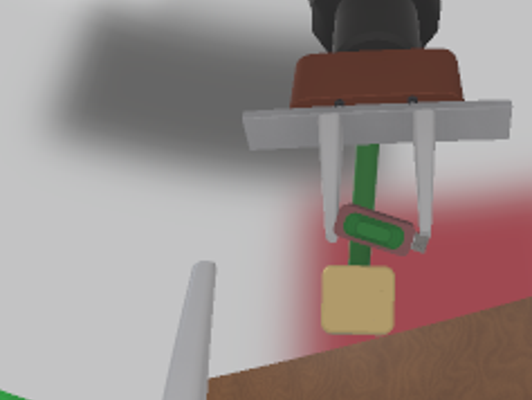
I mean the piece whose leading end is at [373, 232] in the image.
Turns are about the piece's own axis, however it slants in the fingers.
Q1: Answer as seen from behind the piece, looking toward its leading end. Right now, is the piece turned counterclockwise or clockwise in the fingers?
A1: Counterclockwise
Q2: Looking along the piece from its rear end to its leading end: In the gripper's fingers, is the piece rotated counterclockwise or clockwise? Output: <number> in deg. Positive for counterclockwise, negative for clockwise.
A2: 20
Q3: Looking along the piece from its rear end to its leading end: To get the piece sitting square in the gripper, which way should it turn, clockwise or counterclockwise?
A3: Clockwise
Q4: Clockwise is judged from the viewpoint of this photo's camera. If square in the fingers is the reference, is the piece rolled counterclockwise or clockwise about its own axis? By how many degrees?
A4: Clockwise, 20°
